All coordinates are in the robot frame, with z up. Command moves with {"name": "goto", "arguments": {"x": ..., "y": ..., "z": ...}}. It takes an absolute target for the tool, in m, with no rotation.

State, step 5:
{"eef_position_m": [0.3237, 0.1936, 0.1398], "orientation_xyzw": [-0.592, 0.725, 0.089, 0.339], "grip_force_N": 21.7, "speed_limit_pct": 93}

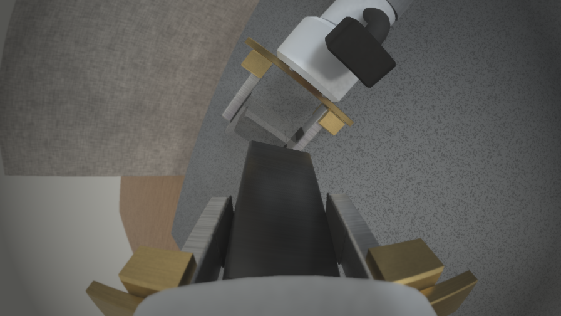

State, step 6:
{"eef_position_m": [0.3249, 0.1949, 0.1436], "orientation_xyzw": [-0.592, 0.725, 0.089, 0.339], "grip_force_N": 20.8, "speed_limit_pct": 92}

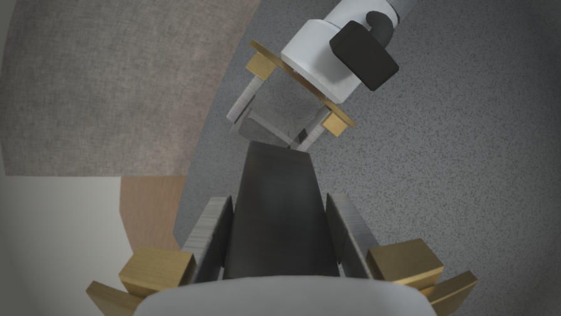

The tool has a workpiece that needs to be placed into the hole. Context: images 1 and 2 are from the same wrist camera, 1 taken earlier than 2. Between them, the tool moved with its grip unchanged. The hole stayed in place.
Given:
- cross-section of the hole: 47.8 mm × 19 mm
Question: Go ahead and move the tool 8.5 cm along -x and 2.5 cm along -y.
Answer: {"name": "goto", "arguments": {"x": 0.2399, "y": 0.1699, "z": 0.1436}}

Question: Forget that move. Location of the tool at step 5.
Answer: [0.3237, 0.1936, 0.1398]
